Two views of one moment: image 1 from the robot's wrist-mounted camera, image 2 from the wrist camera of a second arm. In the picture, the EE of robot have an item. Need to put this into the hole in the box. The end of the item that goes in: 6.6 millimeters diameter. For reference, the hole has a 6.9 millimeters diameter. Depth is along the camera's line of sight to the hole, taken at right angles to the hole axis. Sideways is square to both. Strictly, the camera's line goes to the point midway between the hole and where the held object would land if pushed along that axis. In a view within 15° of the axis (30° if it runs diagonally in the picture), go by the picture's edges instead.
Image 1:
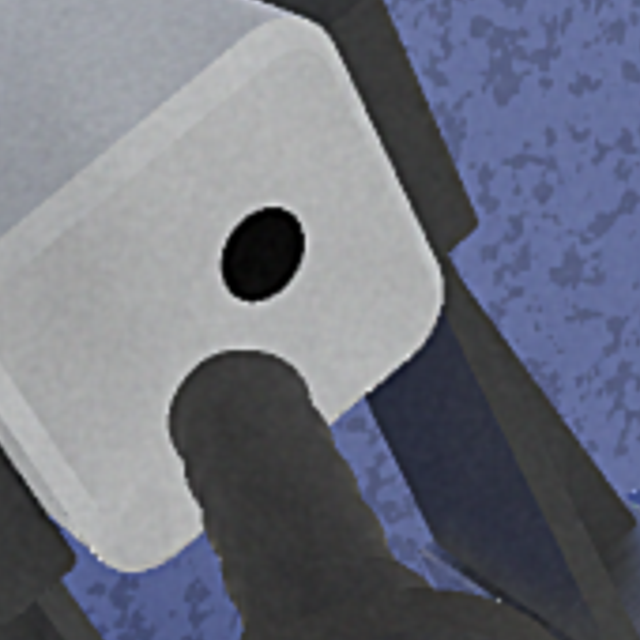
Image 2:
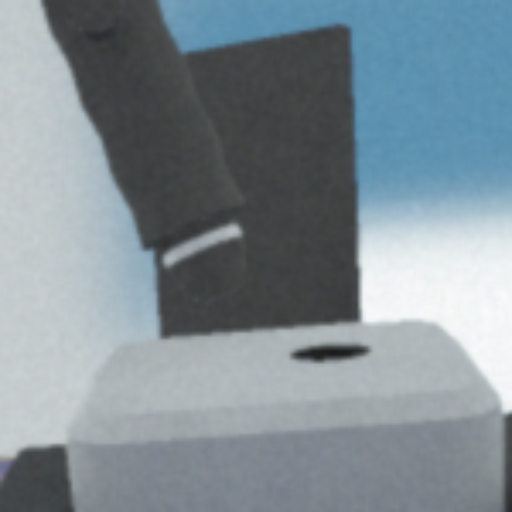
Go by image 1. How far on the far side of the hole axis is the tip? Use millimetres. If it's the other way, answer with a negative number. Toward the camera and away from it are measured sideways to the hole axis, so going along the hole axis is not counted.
-2.0

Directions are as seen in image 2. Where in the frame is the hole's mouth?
[330, 352]

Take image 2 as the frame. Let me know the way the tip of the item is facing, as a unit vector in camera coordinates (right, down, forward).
[0.39, 0.92, 0.06]

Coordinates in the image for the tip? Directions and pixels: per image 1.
[223, 379]

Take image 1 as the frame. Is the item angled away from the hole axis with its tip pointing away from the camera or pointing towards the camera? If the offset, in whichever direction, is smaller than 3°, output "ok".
Away

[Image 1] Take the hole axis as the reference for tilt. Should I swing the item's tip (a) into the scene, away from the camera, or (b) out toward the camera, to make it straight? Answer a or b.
b

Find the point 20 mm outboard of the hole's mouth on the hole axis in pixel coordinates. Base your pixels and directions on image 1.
[445, 357]

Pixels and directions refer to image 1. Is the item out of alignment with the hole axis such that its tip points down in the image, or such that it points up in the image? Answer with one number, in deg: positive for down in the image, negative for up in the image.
-12

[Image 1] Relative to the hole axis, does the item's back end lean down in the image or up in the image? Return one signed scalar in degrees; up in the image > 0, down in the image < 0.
-12

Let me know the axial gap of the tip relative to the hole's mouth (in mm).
5.9 mm

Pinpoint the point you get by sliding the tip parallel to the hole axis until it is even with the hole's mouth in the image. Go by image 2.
[228, 364]

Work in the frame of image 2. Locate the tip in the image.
[222, 295]

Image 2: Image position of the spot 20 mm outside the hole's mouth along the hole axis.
[316, 107]

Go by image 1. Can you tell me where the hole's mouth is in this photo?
[263, 255]

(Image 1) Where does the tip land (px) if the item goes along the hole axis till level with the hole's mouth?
[177, 348]

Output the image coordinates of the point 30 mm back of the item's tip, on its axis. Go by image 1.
[323, 603]

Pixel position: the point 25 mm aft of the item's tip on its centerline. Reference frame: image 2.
[102, 11]

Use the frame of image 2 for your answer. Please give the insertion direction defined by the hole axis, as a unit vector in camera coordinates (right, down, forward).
[0.10, 0.95, 0.31]

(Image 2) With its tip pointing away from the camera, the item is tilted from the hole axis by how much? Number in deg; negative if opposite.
-12

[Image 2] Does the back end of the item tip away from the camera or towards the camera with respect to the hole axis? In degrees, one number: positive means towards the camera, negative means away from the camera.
-12

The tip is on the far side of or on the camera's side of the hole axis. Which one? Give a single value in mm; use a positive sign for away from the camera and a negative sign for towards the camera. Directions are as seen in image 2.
-1.5

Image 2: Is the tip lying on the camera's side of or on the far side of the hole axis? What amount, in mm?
Camera's side, 1.5 mm
